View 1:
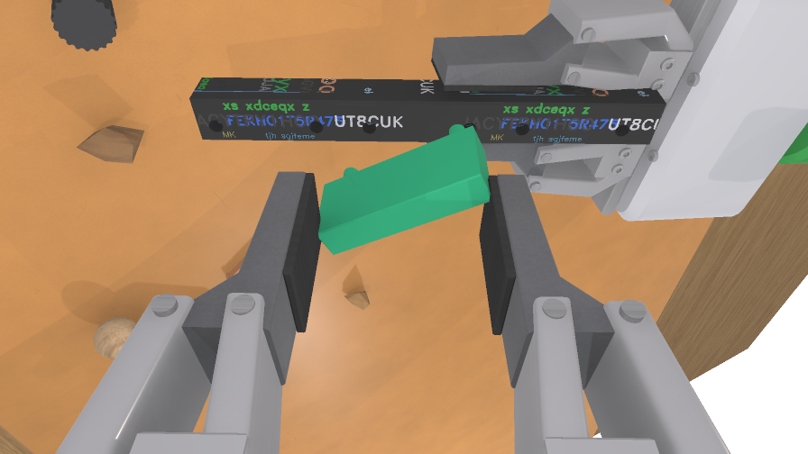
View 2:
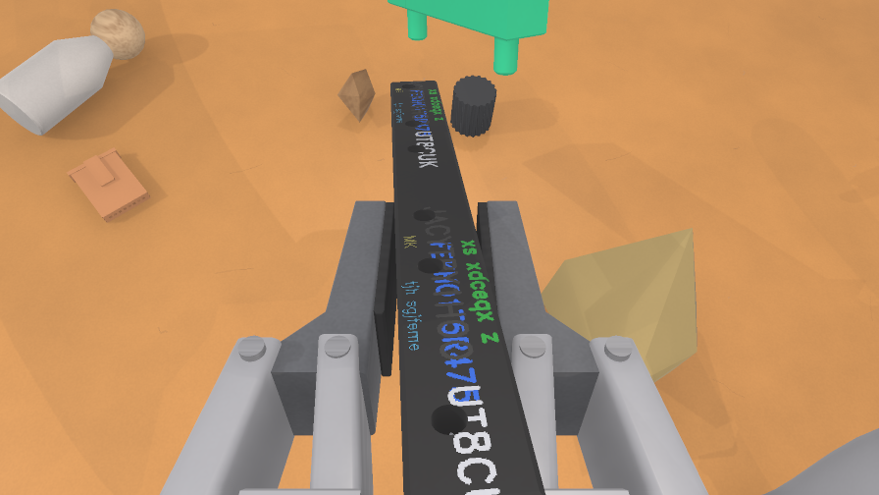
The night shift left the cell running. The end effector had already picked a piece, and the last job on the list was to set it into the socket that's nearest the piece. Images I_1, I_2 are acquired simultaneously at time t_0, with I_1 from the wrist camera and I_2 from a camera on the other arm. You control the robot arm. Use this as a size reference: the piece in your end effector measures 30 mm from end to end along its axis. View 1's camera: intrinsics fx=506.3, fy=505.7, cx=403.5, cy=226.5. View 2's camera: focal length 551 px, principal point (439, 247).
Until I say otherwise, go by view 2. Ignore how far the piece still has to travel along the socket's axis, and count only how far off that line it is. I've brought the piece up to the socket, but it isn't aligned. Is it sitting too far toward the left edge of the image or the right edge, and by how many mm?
The right edge, 9 mm
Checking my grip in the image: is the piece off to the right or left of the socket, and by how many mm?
Right, 9 mm
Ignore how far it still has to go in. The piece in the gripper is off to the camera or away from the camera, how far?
Away from the camera, 7 mm.
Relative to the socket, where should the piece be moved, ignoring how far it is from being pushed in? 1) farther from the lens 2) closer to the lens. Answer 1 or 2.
2
